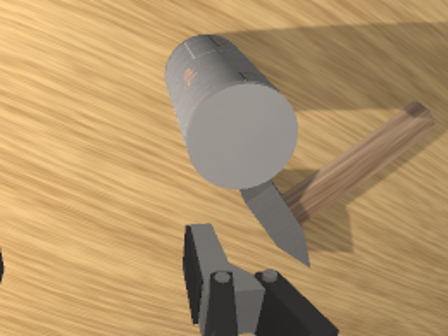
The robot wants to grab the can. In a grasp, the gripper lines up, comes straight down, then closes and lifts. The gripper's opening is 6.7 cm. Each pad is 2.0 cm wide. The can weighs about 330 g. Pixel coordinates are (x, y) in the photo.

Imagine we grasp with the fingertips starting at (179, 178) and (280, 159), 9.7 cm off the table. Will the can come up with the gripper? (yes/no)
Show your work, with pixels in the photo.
Way in: clear.
The fingers overlap it by 2.5 cm from their tips.
They only catch its edge, so the first finger pushes it aside.
Answer: no
